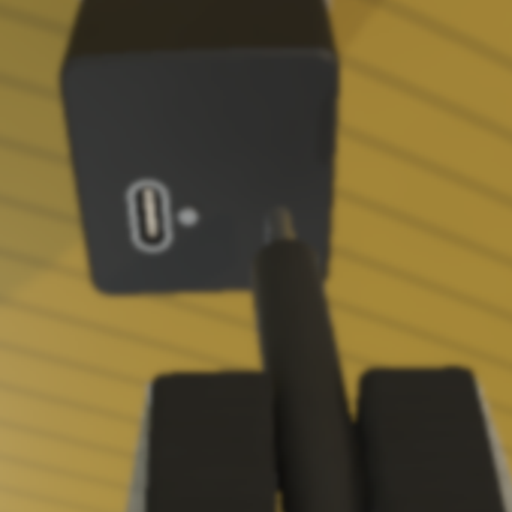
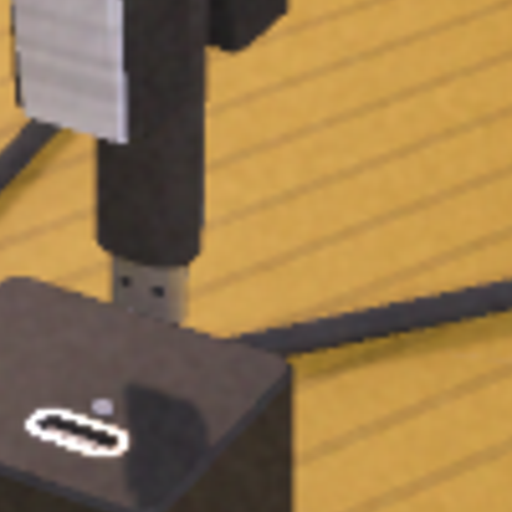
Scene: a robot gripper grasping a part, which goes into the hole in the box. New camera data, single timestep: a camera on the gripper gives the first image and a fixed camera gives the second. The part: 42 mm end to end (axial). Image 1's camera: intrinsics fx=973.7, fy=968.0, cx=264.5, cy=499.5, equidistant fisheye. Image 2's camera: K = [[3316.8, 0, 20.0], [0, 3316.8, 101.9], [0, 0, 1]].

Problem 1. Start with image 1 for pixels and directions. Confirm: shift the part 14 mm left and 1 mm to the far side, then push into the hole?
No. Swing the part's rear end 4 deg left, pivoting on its tip. Then make that move, and push it straight in.
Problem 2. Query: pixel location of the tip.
[277, 234]
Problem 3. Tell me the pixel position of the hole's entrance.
[150, 216]
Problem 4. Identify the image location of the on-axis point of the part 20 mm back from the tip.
[299, 362]
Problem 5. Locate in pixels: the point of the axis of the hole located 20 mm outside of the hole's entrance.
[140, 336]
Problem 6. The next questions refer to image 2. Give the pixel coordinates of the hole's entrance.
[77, 433]
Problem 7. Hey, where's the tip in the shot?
[148, 310]
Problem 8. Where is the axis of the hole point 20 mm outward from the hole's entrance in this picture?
[70, 253]
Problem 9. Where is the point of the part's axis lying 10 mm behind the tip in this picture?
[149, 219]
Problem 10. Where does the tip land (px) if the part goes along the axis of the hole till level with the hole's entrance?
[149, 354]
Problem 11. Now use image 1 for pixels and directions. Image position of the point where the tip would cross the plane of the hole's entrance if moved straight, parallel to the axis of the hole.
[275, 207]
